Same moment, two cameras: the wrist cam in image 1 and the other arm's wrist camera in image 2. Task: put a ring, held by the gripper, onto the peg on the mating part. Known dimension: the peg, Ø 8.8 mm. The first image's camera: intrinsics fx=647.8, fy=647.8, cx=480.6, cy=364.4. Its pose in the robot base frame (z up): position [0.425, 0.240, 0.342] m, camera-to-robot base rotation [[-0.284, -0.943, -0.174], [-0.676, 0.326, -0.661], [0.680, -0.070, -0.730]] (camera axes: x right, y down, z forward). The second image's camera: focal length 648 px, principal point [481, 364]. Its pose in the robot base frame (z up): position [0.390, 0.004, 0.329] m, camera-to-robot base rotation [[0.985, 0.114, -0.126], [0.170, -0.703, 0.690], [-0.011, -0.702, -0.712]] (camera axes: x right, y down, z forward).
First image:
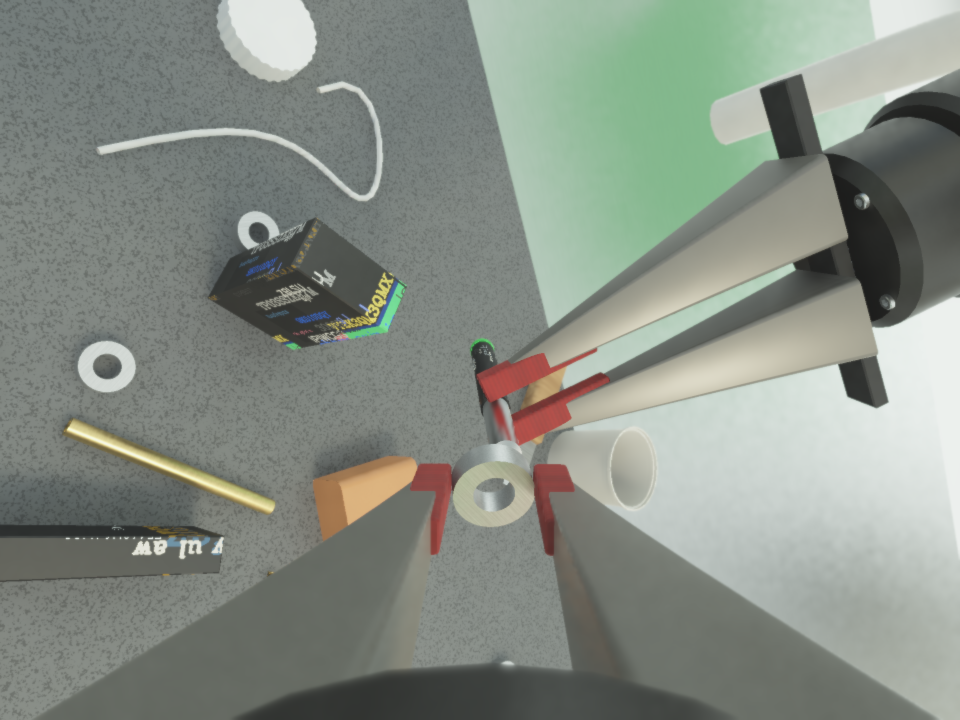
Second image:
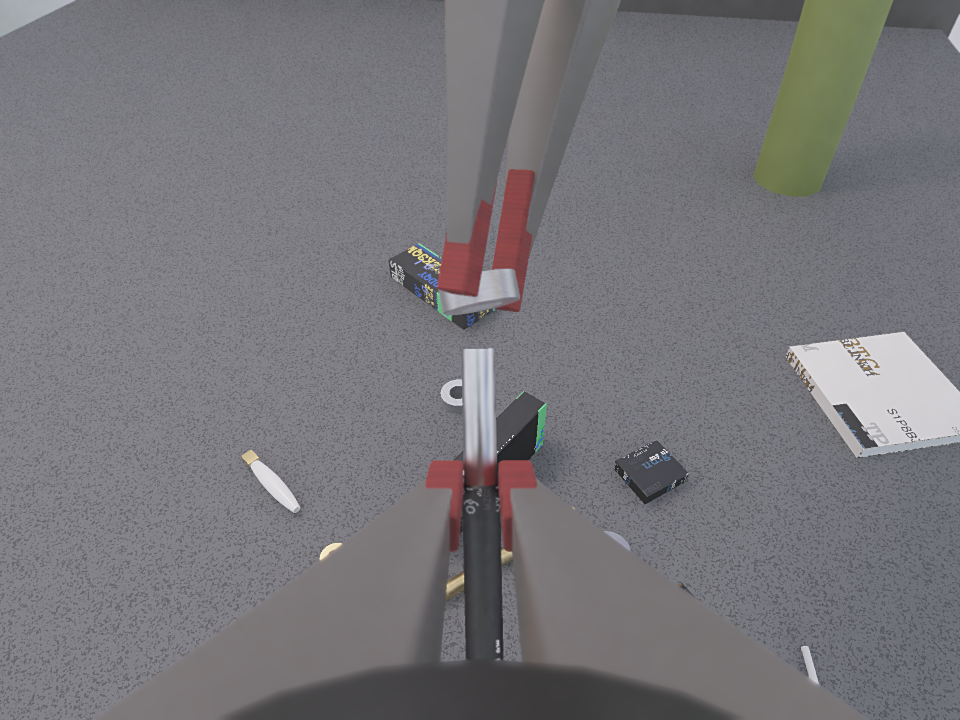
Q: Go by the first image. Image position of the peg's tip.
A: [506, 454]
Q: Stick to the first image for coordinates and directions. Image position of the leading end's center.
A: [490, 476]
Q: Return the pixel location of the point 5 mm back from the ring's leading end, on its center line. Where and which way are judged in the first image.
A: [493, 488]
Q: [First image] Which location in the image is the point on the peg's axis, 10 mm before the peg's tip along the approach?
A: [509, 470]
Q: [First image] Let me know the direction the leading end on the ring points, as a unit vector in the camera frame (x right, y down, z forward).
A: [-0.10, -0.46, 0.88]
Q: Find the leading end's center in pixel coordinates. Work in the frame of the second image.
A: [481, 307]
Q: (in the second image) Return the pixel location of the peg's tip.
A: [477, 349]
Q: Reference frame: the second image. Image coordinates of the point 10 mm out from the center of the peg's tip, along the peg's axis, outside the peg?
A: [477, 310]
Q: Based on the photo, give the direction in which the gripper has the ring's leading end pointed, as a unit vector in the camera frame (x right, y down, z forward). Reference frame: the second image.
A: [0.20, 0.98, -0.01]
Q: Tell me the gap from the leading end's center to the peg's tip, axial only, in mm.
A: 11 mm
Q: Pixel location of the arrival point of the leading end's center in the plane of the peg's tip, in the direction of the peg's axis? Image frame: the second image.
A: [482, 348]
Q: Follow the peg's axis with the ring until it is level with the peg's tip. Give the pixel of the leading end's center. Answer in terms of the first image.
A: [487, 458]
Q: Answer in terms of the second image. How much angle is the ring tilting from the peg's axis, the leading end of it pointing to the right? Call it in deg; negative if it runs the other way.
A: 10
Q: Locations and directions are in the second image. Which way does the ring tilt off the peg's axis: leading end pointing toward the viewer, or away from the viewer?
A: Toward
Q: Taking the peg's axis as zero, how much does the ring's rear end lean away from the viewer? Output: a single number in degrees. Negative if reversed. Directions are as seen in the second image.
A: 2
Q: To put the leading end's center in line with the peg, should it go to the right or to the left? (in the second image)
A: Left
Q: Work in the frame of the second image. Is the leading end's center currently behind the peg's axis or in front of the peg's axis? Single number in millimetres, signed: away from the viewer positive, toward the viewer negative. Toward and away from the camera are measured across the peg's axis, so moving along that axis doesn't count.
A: 5
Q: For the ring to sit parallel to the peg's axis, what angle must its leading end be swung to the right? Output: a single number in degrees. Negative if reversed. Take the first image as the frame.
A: 0
